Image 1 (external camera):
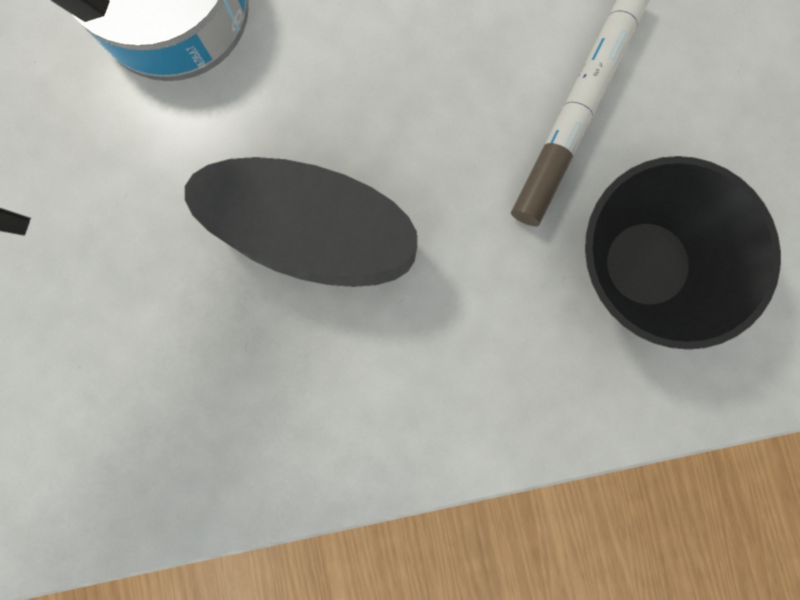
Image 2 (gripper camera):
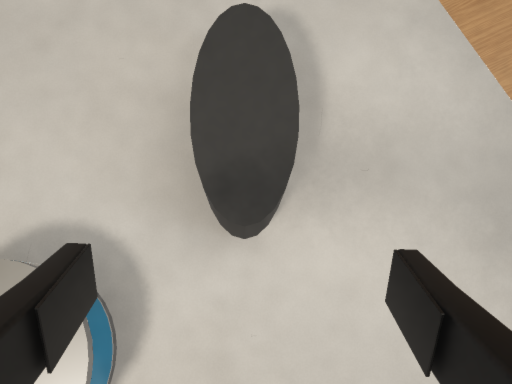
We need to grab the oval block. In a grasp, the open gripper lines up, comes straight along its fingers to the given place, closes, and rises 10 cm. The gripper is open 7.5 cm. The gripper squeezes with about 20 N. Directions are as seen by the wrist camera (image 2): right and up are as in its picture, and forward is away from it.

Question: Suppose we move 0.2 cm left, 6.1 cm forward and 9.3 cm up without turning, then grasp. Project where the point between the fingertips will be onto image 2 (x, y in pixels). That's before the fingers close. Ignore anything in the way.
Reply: (244, 17)

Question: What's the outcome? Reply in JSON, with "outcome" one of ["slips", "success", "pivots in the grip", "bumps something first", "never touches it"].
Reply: {"outcome": "never touches it"}

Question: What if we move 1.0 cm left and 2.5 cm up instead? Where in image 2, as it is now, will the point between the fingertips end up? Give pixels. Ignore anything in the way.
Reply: (204, 174)

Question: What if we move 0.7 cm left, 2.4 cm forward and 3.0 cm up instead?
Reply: (224, 162)

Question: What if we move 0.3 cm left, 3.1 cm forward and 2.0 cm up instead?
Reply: (237, 193)

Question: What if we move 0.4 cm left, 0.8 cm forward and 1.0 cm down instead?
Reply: (229, 305)
